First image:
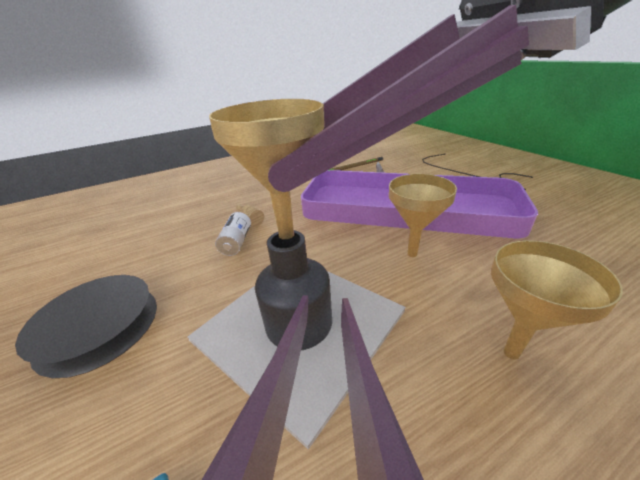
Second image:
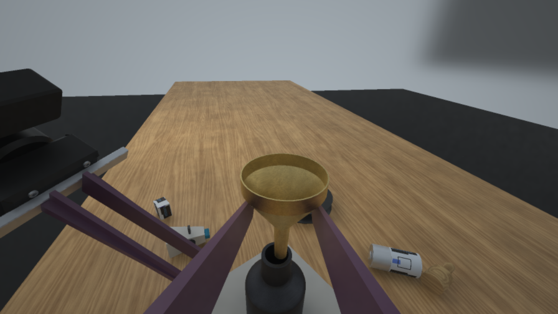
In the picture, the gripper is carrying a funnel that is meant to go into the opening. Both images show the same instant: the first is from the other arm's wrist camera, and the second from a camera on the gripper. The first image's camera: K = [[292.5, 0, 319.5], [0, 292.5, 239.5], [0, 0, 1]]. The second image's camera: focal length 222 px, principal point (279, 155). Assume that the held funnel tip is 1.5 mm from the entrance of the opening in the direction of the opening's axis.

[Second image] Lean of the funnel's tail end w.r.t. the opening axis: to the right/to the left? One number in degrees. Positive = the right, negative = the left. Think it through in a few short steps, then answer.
Tip at (280, 253)
50 mm back along its center line: (283, 203)
If it were straight, that would be at (283, 203)
The difference has a component of 0.0 px to the left
At about 1.46 px/mm, that's 0.0 / 1.46 = 0.0 mm
Its tail end leans asin(0.0 / 50) = 0° that way
Answer: 0
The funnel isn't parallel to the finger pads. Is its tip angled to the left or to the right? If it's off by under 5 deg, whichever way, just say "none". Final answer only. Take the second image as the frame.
none
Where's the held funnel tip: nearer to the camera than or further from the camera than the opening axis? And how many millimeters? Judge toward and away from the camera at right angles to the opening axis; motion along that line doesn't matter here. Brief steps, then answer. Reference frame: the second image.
The second image: tip at (280, 253), opening at (276, 253)
The first image: tip at (286, 234), opening at (285, 239)
Let g be the gap along the axis, d the offset away from the second image's camera, and s the offset to the right in the second image
s ≈ 3.0 mm
In the second image it looks 0.1 mm out along the axis: 0.63 g + 0.78 d - 0.01 s = 0.1
In the first image it looks 2.9 mm out along the axis: 0.83 g + 0.55 s = 2.9
Solving: g = 1.5 mm, d = -1.0 mm
Answer: 1.0 mm nearer
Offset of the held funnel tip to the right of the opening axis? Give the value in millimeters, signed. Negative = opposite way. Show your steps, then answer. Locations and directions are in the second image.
Tip at (280, 253), opening at (276, 253)
Gap along the axis ≈ 1.5 mm
Pushed straight in, it lands at (280, 255)
Its miss has a component of 3.8 px to the right
Scale that way ≈ 1.26 px/mm
Offset = 3.8 / 1.26 = 3.0 mm
Answer: 3.0
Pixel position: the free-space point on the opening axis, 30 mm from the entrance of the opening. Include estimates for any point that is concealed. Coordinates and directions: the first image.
(278, 196)
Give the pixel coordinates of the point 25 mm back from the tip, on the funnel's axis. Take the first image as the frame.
(281, 199)
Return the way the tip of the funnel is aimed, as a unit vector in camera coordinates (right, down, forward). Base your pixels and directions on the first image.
[0.07, 0.82, 0.57]
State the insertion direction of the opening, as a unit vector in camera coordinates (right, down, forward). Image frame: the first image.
[0.07, 0.82, 0.57]
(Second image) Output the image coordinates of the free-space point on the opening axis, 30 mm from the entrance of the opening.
(277, 225)
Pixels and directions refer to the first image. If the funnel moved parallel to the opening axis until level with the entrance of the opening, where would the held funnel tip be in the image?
(286, 236)
